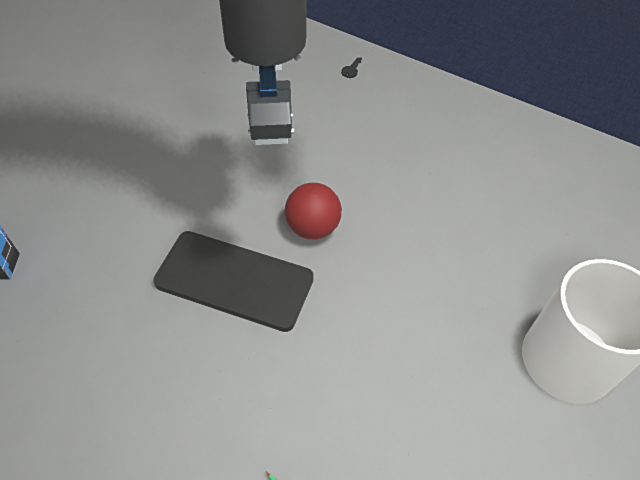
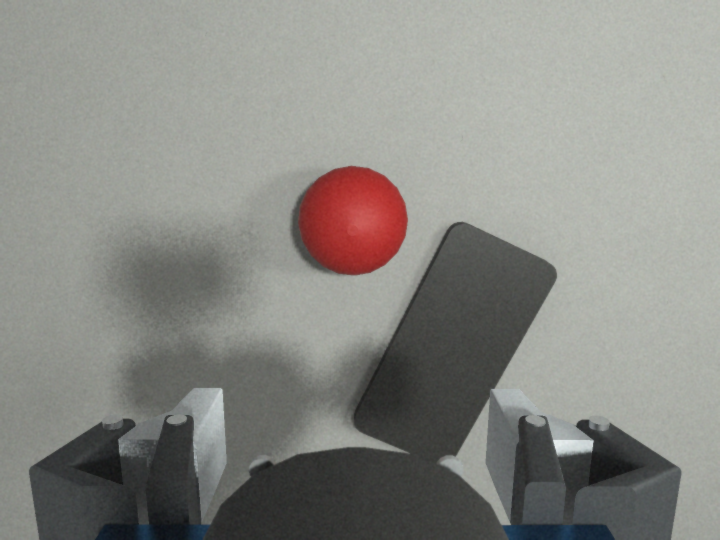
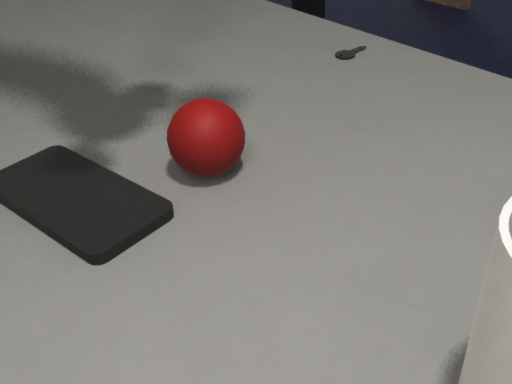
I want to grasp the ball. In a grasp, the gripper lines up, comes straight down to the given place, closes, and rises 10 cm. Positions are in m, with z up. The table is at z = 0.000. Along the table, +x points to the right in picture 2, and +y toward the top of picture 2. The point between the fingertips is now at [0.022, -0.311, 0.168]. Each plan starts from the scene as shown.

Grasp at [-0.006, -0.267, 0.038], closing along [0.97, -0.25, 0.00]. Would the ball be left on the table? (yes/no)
yes

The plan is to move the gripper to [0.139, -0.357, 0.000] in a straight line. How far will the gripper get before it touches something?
About 0.201 m

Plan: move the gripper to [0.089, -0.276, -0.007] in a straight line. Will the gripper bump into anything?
Yes.
